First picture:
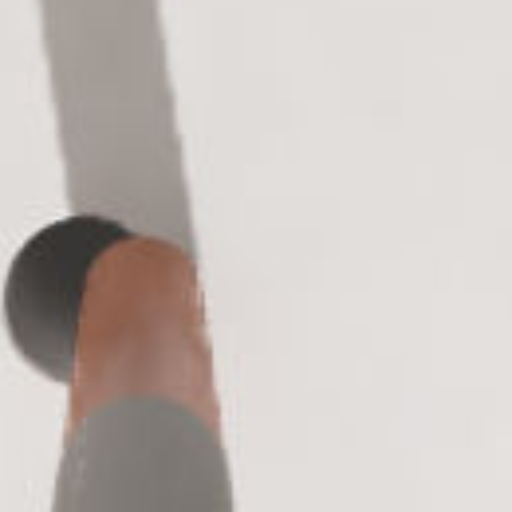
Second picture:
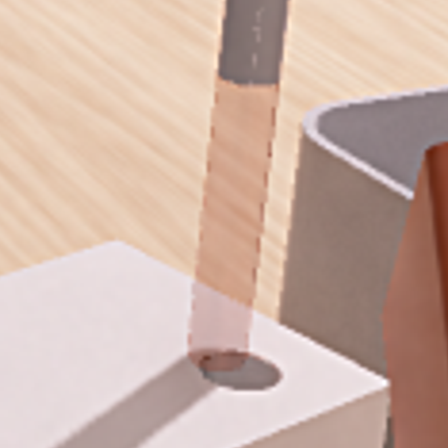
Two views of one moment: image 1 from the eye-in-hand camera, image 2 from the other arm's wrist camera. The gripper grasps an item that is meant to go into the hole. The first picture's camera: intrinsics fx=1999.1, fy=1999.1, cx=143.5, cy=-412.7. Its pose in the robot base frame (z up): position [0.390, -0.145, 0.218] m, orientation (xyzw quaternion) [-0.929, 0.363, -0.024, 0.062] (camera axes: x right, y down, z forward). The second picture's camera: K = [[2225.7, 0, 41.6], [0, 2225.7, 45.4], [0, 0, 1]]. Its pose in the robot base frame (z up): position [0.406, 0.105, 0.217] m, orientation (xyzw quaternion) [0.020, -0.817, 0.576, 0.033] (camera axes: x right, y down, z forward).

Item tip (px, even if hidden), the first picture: (143, 295)
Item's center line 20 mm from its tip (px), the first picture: (143, 371)
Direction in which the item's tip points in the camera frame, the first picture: [0.00, 0.13, 0.99]
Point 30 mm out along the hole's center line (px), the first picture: (65, 422)
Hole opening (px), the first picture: (82, 298)
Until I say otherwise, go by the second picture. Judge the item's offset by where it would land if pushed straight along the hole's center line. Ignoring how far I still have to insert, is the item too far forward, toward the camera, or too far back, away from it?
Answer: It's too far back.
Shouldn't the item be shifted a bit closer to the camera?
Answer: Yes
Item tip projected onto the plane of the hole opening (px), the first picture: (143, 295)
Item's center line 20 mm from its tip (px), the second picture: (231, 225)
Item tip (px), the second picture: (216, 359)
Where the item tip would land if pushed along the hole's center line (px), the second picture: (215, 360)
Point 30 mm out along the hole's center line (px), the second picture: (265, 166)
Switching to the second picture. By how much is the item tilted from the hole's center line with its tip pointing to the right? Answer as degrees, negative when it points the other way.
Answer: 0
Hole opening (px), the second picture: (240, 370)
